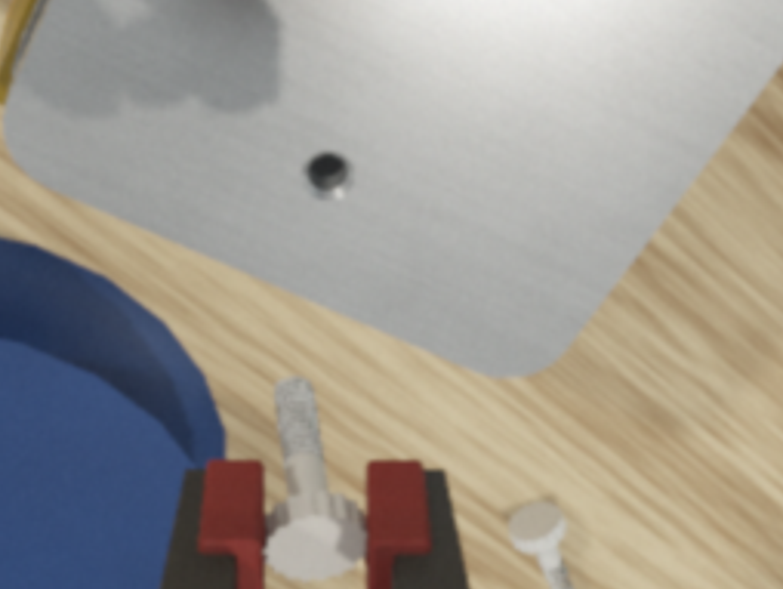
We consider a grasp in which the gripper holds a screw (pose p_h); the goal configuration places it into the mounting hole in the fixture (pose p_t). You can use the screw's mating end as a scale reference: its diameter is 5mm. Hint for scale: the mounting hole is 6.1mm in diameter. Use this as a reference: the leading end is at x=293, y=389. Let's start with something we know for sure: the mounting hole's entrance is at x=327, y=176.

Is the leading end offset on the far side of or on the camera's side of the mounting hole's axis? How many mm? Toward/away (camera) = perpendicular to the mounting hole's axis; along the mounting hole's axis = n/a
Camera's side, 3 mm
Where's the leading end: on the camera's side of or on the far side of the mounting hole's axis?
Camera's side
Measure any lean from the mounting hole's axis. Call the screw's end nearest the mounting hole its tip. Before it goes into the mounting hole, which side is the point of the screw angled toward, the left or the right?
It's angled toward the left.
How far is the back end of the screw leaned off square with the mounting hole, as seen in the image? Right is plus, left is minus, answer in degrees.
3°
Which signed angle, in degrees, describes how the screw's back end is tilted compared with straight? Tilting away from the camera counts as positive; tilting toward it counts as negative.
+11°
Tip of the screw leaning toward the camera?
Yes
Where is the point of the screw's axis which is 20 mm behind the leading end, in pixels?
x=311, y=515
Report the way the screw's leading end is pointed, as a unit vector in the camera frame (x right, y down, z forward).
[-0.12, -0.78, 0.62]
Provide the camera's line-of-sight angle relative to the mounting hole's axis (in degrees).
29°
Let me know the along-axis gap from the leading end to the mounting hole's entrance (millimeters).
57 mm
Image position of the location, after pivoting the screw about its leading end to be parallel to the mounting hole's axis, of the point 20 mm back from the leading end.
x=299, y=493
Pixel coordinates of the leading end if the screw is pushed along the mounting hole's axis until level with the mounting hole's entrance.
x=280, y=164
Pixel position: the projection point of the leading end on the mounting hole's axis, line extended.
x=351, y=401
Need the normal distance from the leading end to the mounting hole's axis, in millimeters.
7 mm
